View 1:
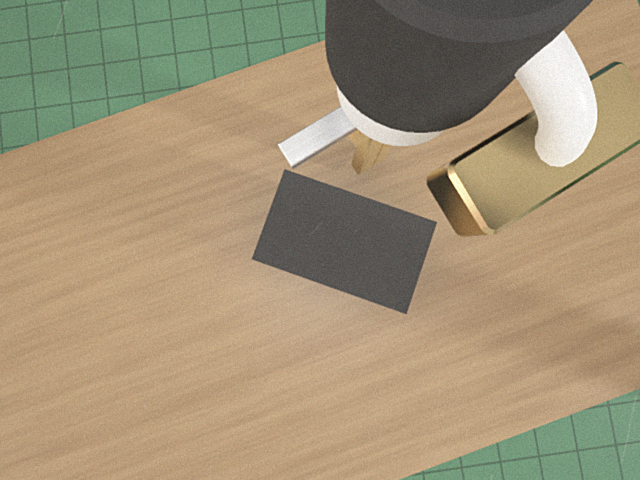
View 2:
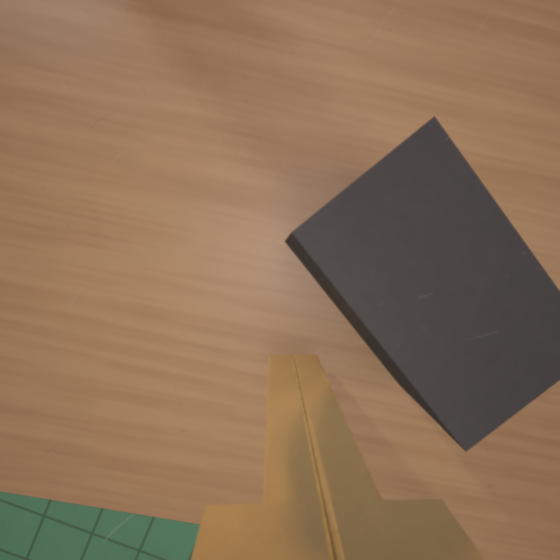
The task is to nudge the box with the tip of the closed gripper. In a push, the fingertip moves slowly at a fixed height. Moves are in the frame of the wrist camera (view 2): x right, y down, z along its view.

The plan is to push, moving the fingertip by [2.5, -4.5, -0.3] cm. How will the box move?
It slides, and turns clockwise by about 20° (seen from above).
